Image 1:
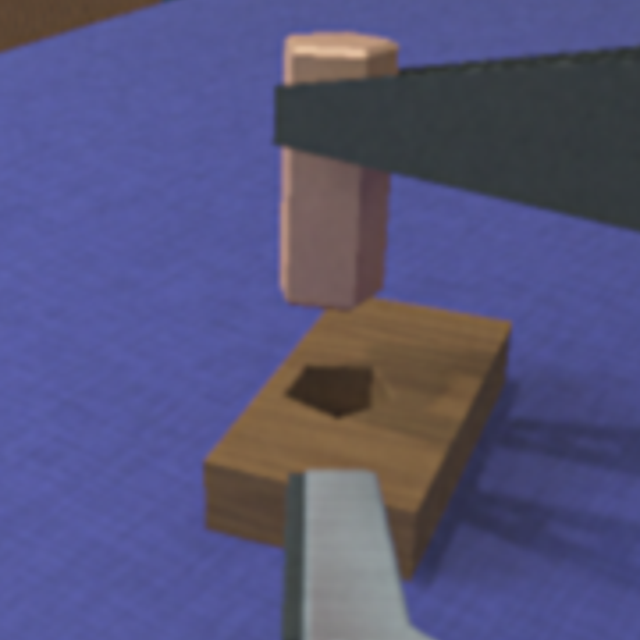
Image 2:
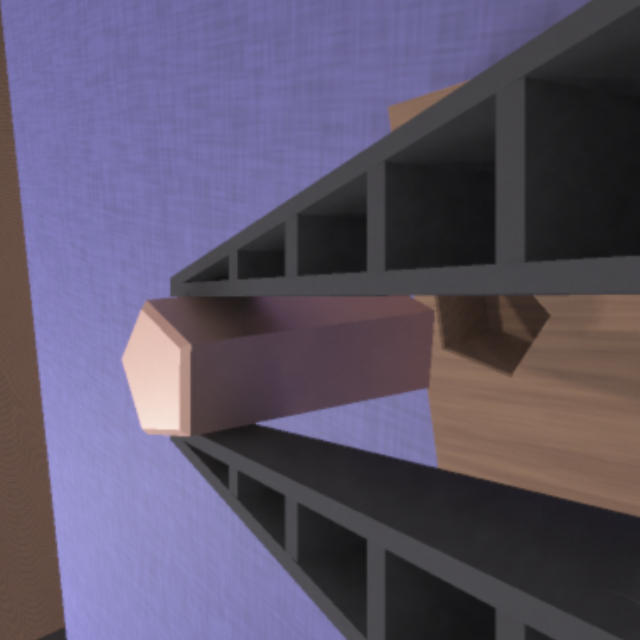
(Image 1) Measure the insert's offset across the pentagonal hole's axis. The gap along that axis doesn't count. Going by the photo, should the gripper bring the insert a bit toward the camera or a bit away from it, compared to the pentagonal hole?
A bit toward the camera, 1 mm.

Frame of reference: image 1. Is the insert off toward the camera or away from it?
away

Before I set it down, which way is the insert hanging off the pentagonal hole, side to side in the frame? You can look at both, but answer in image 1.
Left

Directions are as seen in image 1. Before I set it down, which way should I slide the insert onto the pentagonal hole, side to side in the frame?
Right

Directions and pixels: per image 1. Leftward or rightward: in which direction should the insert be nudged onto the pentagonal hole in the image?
Rightward

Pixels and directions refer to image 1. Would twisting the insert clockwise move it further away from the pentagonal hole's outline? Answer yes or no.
No

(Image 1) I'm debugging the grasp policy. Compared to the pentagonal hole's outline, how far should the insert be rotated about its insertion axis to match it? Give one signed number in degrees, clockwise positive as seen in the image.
27°

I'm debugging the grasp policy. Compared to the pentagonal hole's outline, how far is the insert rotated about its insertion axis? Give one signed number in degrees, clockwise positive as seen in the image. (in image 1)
-27°

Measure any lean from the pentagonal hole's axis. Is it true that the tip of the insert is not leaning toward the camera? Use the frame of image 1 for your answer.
No

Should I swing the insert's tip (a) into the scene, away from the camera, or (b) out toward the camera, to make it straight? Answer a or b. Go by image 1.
a

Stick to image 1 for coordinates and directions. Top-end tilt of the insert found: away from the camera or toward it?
The top end is tilted 6° away from the camera.
